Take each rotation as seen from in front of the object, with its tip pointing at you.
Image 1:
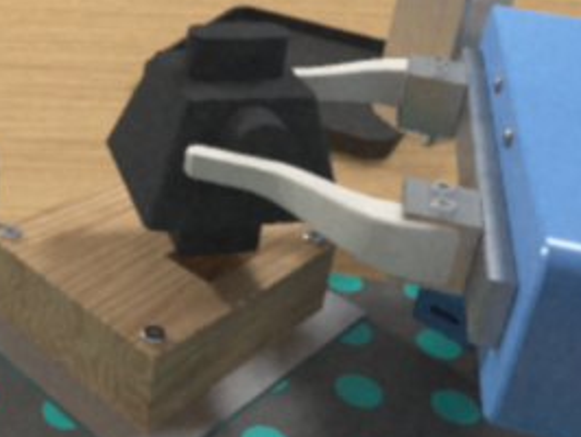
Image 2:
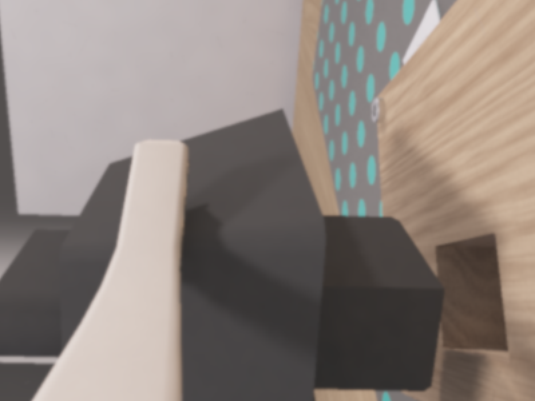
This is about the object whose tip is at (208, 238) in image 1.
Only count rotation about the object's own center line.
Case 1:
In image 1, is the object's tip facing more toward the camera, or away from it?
Away

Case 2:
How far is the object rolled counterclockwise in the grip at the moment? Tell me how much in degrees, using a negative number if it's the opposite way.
-30
